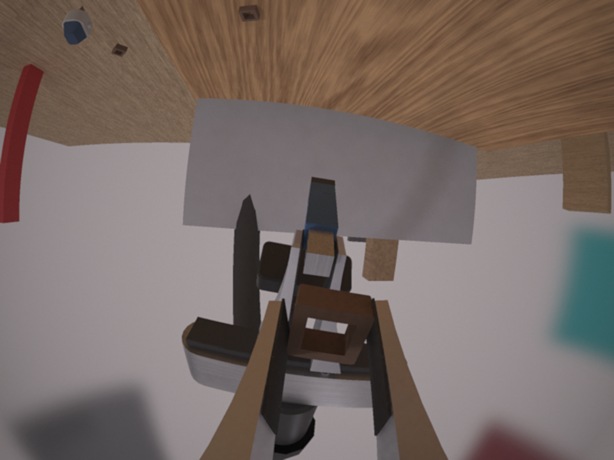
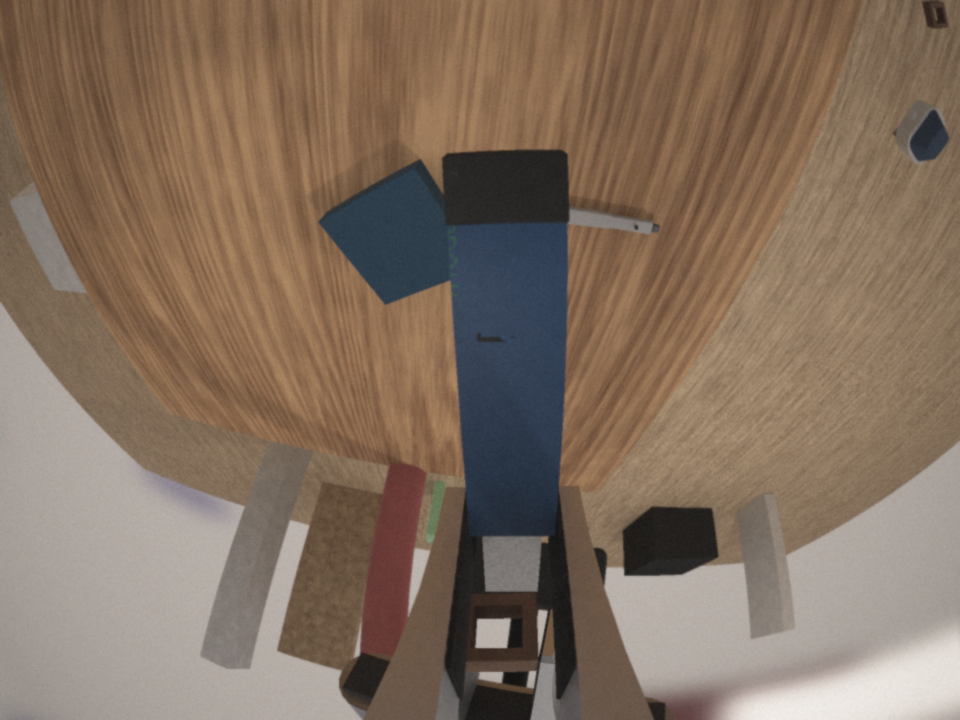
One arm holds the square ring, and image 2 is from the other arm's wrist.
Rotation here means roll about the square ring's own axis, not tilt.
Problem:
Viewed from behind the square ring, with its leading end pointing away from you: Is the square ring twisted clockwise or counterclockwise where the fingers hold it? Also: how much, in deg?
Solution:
clockwise, 12°
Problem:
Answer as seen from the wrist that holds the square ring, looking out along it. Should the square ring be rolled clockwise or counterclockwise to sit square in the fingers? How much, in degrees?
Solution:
counterclockwise, 12°
